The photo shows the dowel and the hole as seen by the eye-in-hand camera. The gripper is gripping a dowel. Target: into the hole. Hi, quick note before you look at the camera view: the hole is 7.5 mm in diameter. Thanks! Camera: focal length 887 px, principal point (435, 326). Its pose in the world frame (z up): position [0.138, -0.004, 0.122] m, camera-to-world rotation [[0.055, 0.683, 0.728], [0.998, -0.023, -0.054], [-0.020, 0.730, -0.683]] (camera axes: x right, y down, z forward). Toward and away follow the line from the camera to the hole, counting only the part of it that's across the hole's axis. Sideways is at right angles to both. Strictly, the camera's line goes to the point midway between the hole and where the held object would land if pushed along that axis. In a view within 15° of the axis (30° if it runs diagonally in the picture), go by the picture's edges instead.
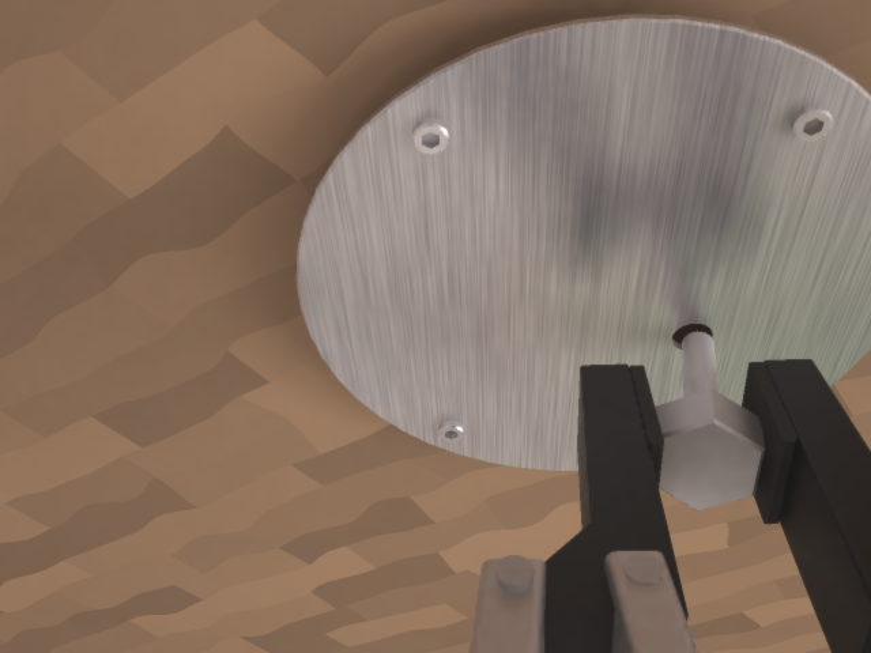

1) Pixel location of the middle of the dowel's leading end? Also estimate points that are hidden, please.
(697, 343)
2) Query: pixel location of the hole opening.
(692, 337)
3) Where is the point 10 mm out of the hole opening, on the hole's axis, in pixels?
(702, 378)
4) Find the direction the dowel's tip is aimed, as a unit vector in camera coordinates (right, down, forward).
[0.21, -0.51, 0.83]
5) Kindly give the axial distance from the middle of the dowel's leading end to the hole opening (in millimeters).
2
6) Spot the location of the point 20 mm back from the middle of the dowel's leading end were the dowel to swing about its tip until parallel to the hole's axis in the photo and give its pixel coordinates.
(719, 431)
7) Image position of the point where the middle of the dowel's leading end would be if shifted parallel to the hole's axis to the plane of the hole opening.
(695, 335)
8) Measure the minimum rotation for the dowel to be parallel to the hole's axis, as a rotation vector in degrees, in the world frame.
[-11, 16, 0]
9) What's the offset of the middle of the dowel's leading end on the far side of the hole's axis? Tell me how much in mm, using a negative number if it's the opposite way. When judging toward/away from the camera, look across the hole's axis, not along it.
0
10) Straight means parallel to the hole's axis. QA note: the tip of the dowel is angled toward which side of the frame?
Right
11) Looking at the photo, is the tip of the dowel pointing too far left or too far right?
It's pointing too far right.
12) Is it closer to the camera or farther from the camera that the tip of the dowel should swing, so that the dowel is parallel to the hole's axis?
Closer
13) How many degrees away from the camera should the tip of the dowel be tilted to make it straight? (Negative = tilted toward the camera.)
-18°
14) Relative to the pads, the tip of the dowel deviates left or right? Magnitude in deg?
10° right
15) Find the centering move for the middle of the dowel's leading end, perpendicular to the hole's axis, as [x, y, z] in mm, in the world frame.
[0.6, -0.6, 0.0]
